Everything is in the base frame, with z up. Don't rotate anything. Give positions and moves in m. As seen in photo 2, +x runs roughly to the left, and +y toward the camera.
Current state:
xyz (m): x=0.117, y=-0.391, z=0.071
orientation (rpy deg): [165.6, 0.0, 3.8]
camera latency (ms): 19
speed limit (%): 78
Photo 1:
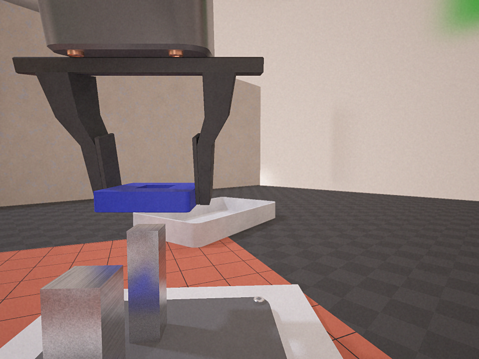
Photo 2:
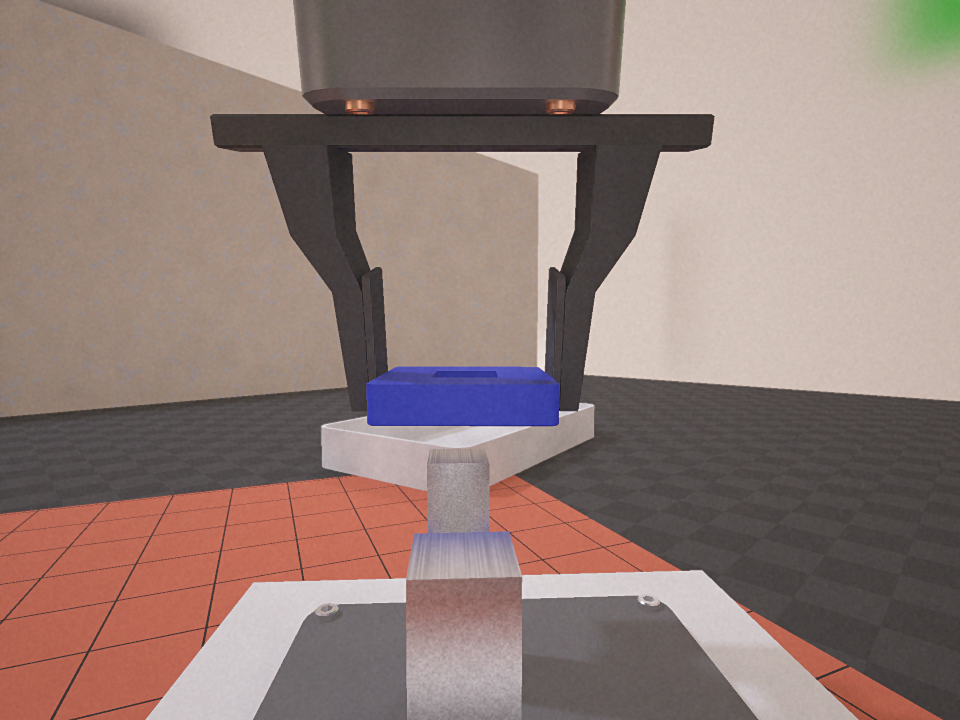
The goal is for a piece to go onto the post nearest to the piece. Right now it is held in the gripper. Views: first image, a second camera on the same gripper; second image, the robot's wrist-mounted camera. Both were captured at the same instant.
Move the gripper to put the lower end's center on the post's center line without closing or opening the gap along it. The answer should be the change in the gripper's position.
x=0.001, y=0.009, z=0.000
